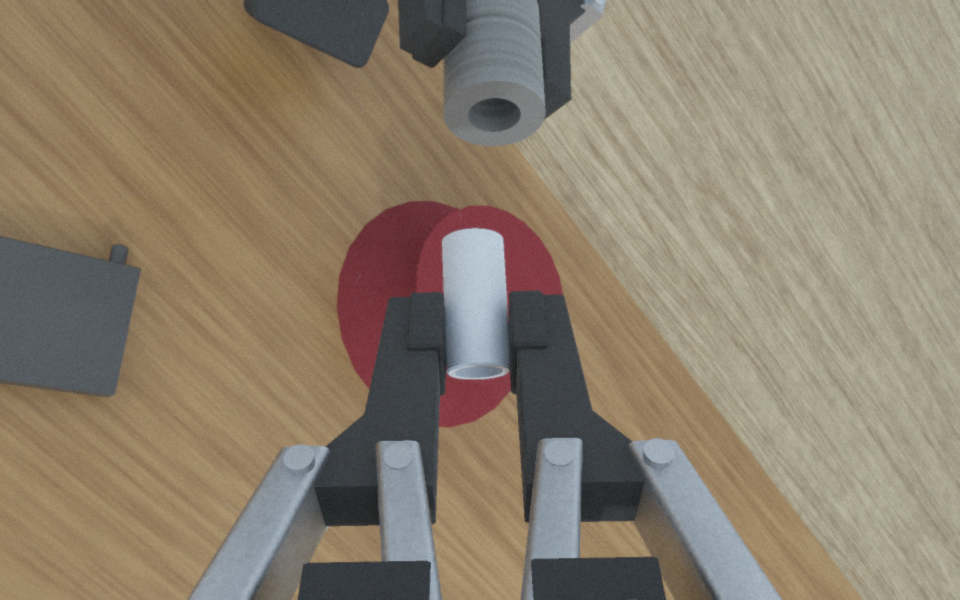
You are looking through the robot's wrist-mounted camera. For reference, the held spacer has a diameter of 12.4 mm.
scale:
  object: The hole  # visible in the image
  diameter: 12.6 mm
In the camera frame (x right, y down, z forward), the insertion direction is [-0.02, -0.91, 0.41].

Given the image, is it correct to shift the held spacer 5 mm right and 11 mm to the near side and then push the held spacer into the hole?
Not yet. That move goes the wrong way. Swing the held spacer's back end 5 degrees to the near side, pivoting on its tip. Move the held spacer 5 mm right and 11 mm to the far side. Then push it straight in.
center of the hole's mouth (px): (494, 115)
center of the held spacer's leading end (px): (472, 241)
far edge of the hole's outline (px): (494, 131)
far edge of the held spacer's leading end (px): (473, 253)
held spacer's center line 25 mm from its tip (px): (478, 361)
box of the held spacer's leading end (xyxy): [442, 228, 502, 253]
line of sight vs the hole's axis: 52 degrees
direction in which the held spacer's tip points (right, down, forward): [-0.05, -0.94, 0.32]
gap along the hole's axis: 40 mm
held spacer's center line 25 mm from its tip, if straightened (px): (474, 357)
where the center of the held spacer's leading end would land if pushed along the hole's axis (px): (470, 85)
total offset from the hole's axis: 12 mm
